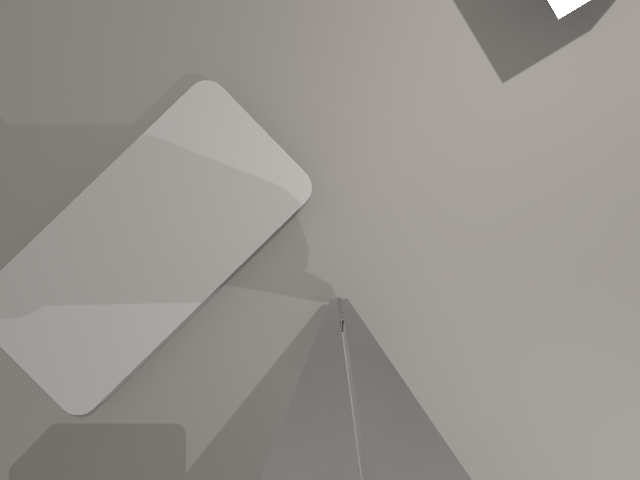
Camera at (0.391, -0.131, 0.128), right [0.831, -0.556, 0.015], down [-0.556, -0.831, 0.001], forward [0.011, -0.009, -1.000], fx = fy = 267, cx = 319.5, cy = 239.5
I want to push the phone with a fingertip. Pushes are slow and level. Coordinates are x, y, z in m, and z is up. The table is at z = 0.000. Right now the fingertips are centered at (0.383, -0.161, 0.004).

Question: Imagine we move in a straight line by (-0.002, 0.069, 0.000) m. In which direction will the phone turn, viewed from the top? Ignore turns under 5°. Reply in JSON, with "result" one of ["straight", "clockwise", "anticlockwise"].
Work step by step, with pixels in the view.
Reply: The push goes from (338, 302) to (253, 182).
In the view, it goes mostly up.
The center of mass is at (149, 246).
The push's line passes right of the center of mass.
Pushing up, right of the center of mass, turns it counterclockwise.
Answer: {"result": "anticlockwise"}

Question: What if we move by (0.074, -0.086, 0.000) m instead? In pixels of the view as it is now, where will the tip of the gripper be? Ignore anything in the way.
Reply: (569, 366)
